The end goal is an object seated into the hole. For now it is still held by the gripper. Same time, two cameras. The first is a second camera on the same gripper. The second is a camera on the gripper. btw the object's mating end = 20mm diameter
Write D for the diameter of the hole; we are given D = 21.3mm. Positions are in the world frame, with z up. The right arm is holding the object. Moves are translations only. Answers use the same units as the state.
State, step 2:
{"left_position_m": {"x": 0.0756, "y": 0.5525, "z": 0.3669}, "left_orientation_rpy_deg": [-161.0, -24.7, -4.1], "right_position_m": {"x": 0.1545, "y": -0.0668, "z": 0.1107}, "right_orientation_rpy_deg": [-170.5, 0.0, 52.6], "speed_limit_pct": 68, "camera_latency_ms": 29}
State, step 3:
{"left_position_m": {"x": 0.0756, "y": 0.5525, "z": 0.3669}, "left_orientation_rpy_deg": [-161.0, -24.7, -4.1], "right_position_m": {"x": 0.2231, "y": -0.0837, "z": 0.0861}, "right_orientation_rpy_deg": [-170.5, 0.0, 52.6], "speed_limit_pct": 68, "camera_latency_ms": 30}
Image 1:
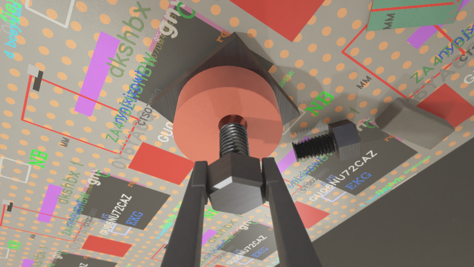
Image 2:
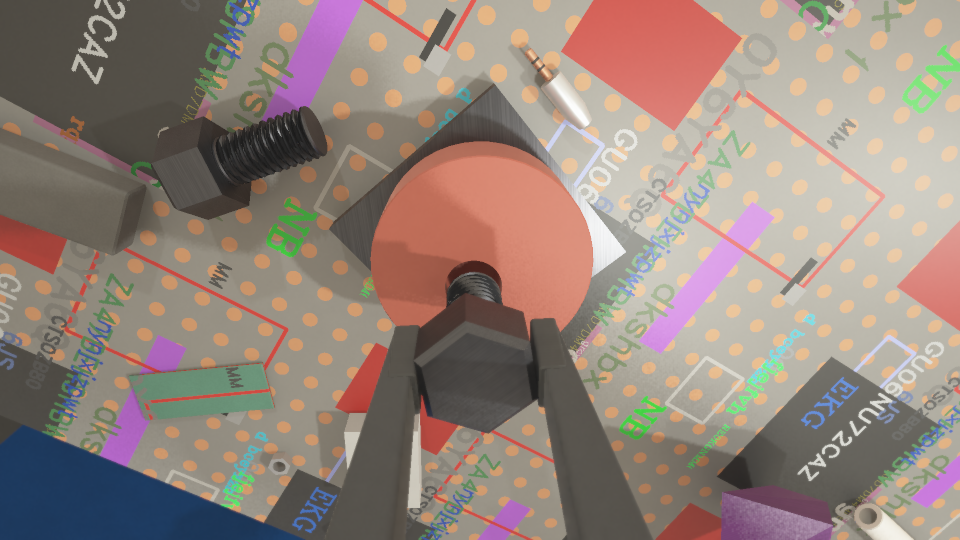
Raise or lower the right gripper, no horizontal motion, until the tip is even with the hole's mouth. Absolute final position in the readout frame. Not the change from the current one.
{"x": 0.2231, "y": -0.0837, "z": 0.0788}
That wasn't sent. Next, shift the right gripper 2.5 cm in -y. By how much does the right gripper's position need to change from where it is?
{"x": 0.0000, "y": -0.0250, "z": 0.0000}
